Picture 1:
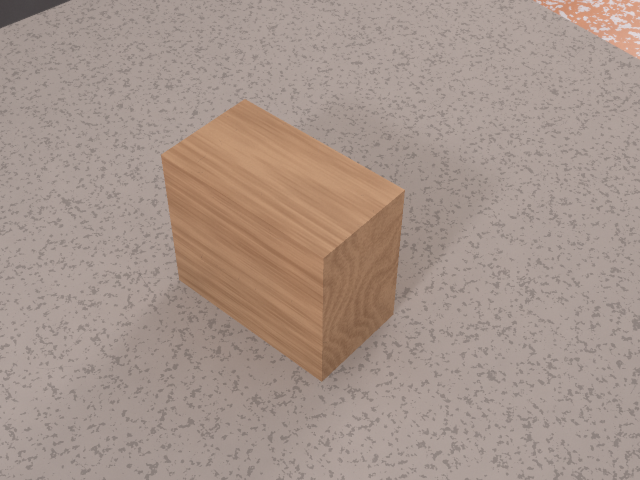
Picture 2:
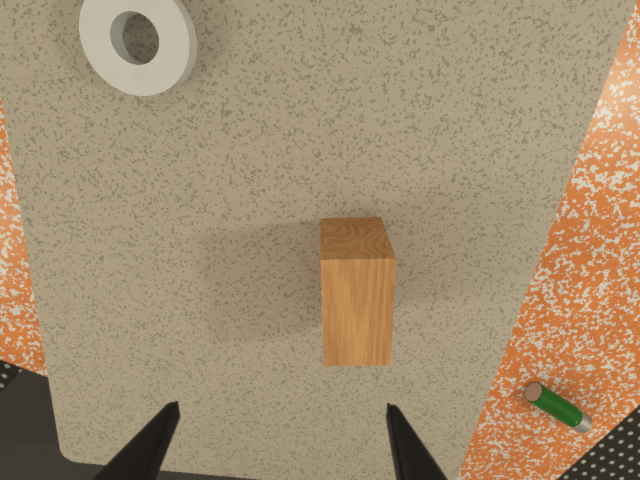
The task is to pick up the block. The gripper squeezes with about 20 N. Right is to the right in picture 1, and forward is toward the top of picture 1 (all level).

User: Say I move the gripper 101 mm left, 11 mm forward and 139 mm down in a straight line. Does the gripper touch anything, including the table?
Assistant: No.
